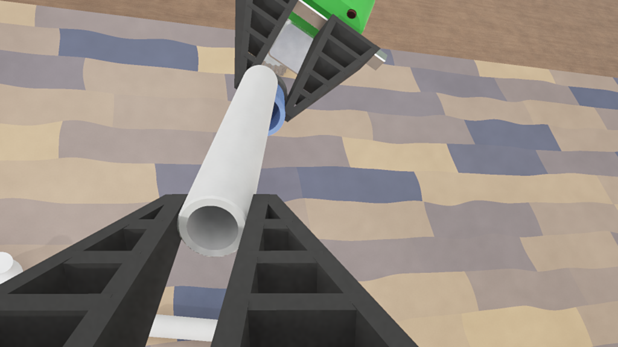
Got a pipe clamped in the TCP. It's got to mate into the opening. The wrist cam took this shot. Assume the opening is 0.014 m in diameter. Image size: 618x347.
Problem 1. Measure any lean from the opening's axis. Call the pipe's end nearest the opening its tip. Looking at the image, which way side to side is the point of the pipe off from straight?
Right
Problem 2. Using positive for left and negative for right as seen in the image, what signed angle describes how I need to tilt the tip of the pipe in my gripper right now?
3°
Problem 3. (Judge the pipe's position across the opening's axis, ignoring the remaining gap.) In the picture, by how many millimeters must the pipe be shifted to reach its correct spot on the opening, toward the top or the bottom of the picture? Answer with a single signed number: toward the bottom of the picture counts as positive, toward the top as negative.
+12.5 mm
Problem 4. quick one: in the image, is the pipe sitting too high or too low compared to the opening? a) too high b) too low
a
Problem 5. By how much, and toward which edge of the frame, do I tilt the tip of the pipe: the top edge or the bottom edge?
4° toward the bottom edge
